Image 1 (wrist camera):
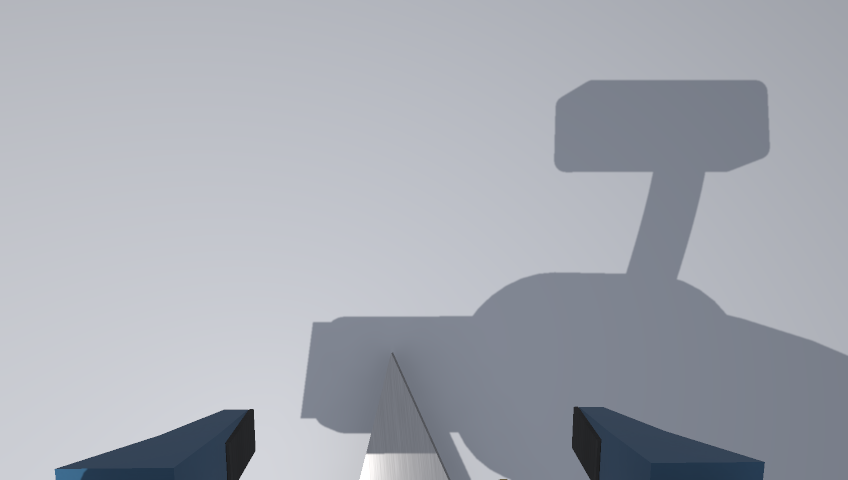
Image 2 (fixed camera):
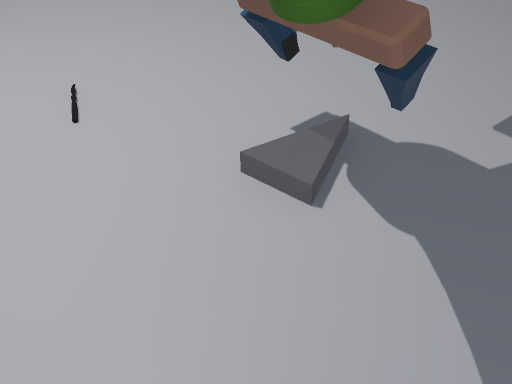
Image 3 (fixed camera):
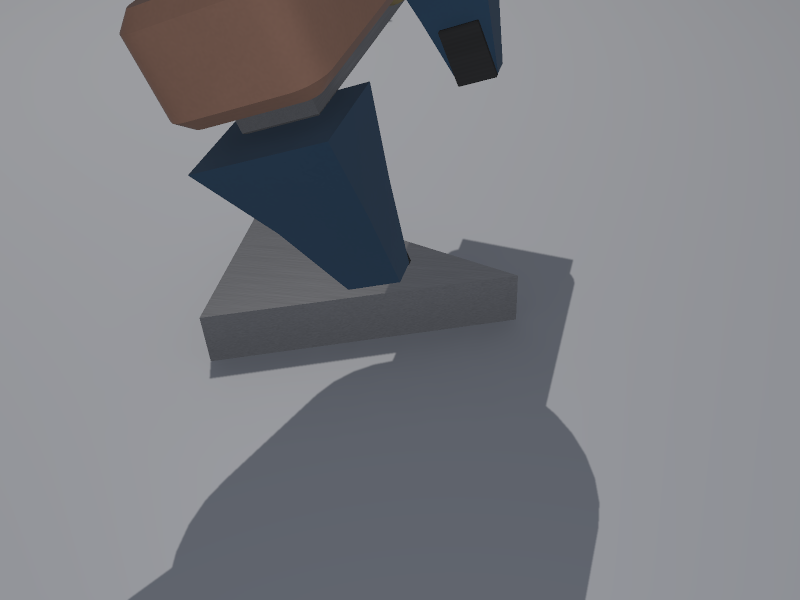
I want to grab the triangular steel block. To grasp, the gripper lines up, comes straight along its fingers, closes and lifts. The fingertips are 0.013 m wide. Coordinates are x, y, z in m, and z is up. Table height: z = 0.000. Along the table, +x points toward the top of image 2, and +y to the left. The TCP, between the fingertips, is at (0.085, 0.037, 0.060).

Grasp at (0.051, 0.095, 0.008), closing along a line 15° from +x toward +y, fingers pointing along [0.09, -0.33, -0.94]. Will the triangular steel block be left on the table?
Yes
